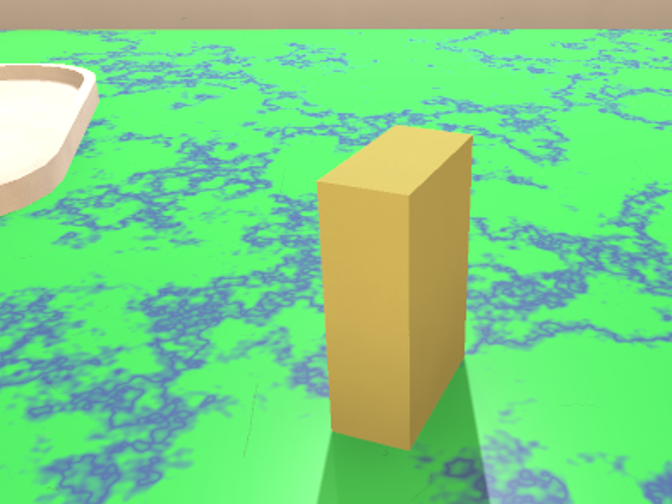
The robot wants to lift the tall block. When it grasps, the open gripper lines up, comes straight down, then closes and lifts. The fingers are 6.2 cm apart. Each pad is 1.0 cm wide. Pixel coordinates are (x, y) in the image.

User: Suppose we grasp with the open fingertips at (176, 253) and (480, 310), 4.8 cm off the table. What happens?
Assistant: The fingers miss it, and close on air.
